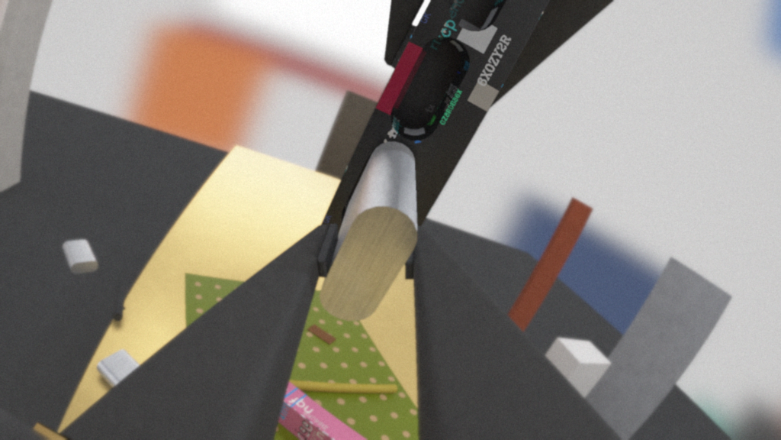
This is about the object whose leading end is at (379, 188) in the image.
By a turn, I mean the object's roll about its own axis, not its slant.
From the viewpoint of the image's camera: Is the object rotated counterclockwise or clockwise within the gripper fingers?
clockwise
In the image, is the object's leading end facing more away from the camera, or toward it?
away
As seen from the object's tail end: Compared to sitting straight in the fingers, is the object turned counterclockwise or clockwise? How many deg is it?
25 degrees clockwise
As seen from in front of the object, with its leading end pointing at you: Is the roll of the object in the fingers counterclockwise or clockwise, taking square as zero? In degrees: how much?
25 degrees counterclockwise
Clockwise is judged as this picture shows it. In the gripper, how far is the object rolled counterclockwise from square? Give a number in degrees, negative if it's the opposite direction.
-25
